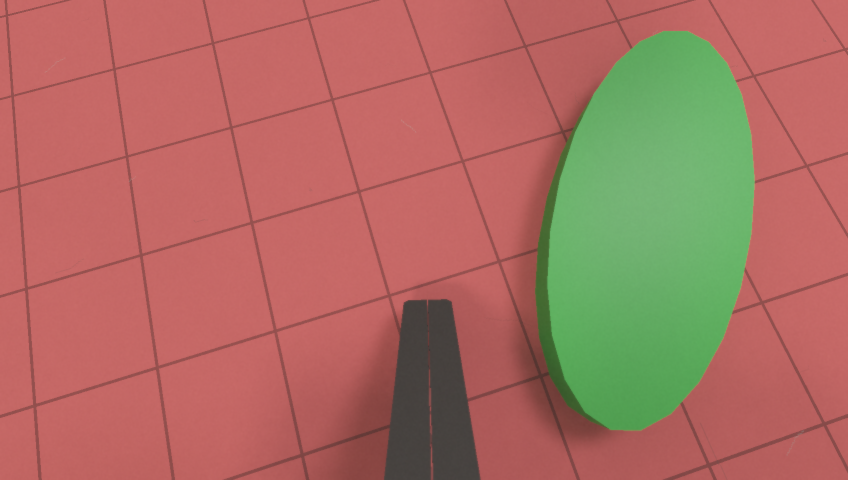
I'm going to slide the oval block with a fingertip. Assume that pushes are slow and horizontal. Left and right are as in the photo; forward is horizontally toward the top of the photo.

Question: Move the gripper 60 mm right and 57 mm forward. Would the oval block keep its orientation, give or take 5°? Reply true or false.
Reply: false

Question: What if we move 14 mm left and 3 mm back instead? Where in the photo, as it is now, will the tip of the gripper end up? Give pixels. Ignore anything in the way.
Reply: [370, 319]
